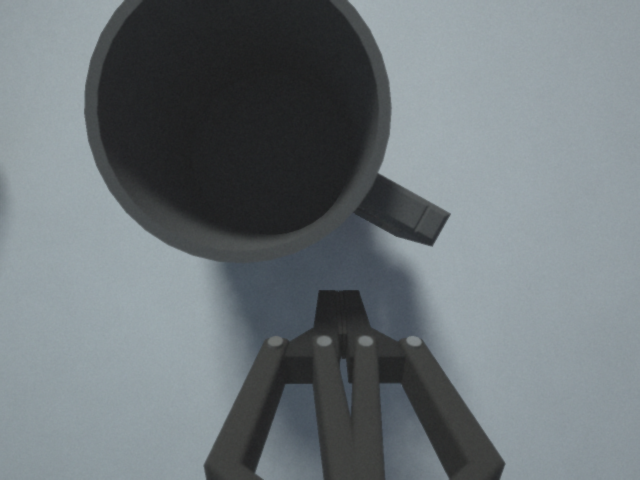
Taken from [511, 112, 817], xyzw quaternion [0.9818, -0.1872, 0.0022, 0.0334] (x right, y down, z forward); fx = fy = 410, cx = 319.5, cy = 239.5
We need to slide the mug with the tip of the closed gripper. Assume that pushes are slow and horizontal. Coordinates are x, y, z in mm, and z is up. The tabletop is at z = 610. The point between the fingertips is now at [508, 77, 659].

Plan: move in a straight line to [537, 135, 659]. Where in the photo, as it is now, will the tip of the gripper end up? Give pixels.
[355, 131]

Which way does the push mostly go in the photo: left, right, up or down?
up

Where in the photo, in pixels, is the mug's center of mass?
[275, 150]

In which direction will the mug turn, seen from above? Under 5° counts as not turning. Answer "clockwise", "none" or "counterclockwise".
counterclockwise
